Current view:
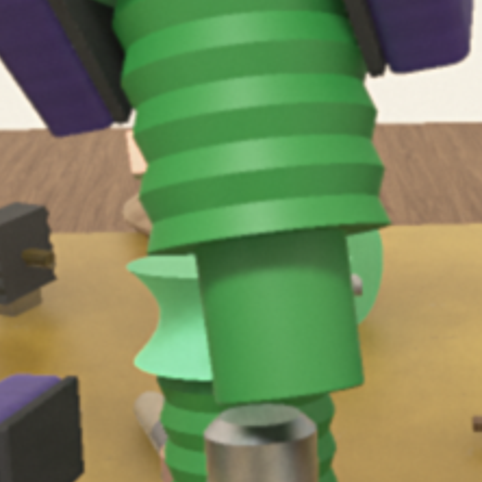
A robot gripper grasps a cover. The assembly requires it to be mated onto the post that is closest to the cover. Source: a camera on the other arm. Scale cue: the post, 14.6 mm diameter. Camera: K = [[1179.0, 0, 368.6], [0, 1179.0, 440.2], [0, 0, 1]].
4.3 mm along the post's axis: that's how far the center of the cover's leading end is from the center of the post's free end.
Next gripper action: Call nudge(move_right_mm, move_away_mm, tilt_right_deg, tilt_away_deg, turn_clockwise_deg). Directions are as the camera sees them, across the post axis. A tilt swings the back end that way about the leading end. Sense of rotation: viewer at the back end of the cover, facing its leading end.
nudge(-4.1, 6.7, 5, -10, 0)
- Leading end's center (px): [290, 393]
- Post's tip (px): [259, 414]
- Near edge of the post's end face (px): [259, 425]
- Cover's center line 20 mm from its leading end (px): [269, 231]
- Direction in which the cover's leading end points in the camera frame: [0.13, 0.99, 0.11]
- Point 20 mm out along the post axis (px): [251, 261]
